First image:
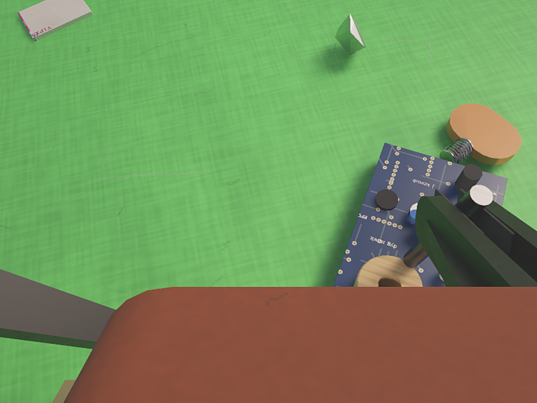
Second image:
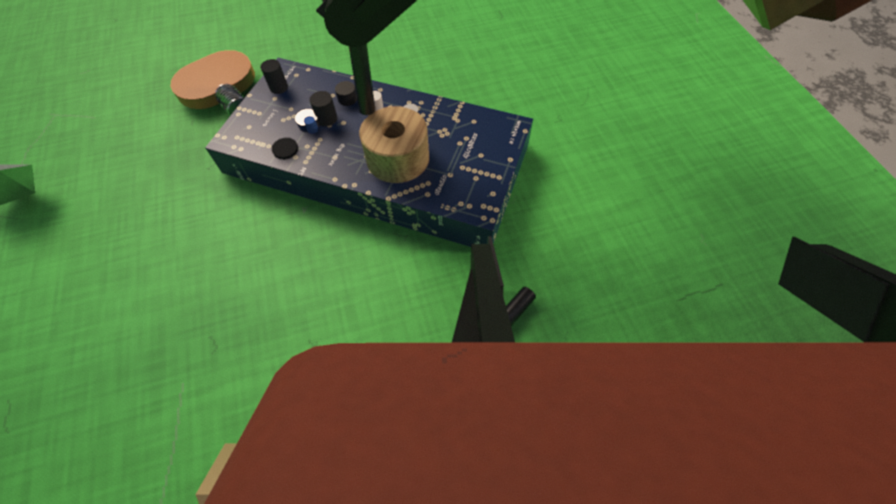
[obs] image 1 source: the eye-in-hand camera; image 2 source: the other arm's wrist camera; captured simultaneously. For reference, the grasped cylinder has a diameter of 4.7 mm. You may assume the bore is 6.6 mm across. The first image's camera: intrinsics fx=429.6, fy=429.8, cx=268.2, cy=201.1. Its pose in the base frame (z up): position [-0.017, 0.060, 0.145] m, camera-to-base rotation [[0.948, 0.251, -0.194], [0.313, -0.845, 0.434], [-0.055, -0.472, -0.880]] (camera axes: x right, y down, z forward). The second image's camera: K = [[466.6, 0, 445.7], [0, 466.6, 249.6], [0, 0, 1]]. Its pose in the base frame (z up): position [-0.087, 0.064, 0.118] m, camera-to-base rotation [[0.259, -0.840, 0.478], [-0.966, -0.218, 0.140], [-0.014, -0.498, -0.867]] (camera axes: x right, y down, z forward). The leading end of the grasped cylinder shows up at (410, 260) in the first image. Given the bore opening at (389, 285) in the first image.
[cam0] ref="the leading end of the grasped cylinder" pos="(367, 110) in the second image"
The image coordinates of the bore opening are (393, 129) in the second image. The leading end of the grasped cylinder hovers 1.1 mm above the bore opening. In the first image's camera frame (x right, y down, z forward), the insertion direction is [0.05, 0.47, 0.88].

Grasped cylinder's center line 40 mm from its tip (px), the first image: (477, 198)
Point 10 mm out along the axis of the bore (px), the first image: (396, 274)
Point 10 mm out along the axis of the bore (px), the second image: (388, 101)
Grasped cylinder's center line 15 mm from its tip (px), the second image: (360, 61)
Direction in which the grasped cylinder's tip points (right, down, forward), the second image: [-0.02, 0.59, 0.81]
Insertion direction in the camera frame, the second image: [0.01, 0.50, 0.87]
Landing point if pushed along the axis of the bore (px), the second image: (367, 113)
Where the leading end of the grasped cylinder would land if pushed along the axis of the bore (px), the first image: (409, 261)
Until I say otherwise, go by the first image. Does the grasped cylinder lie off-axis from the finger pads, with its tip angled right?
No
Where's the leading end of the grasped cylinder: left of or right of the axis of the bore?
Right
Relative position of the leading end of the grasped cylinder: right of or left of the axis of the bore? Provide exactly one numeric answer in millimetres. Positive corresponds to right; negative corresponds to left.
+7
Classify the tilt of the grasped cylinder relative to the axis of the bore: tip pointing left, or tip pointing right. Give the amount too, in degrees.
Left, 6°
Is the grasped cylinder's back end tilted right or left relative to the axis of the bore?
Right
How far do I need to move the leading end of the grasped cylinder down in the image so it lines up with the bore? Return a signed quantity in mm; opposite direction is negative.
+7
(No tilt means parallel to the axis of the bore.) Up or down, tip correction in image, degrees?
Down 2°
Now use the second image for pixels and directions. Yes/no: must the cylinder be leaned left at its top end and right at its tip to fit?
yes
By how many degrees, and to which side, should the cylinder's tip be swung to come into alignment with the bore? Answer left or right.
3 degrees, right
